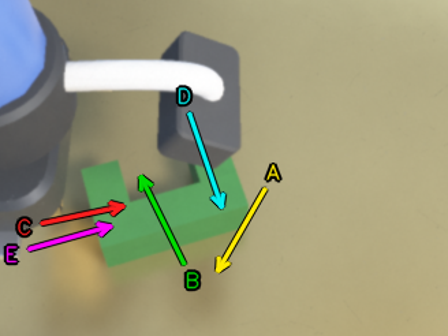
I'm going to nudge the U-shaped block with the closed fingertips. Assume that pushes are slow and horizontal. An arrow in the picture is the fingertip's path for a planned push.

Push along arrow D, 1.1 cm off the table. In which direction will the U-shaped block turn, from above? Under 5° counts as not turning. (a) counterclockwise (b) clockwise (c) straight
b
